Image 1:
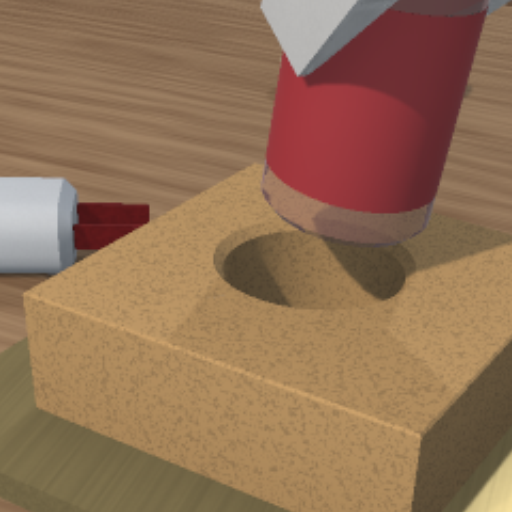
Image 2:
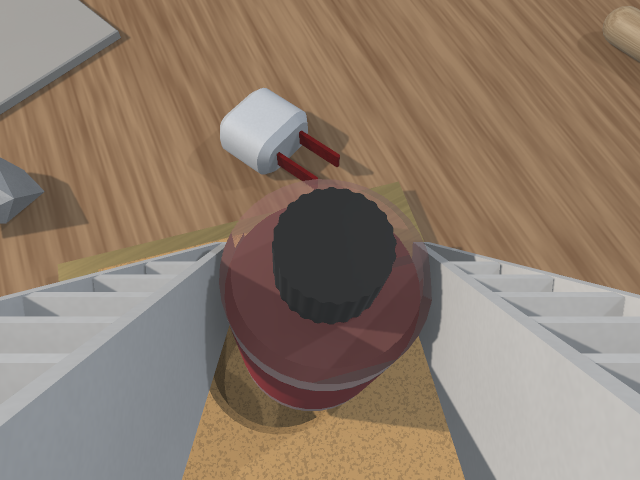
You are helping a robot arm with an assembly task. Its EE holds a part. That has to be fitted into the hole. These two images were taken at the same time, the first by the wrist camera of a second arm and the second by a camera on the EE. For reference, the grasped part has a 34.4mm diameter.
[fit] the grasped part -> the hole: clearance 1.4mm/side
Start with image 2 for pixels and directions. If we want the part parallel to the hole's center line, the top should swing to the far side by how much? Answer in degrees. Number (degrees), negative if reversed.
8
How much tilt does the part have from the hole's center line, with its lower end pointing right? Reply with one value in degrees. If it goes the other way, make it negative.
-3
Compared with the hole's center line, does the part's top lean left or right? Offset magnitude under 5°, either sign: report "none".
none
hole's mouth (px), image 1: (315, 260)
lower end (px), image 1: (343, 208)
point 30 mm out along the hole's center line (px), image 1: (323, 111)
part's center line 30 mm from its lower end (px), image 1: (376, 59)
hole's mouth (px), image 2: (281, 352)
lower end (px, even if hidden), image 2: (311, 339)
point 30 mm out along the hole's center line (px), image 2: (273, 310)
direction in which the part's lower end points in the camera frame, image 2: [-0.06, 0.36, 0.93]
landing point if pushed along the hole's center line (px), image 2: (311, 350)
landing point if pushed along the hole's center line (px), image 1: (340, 249)
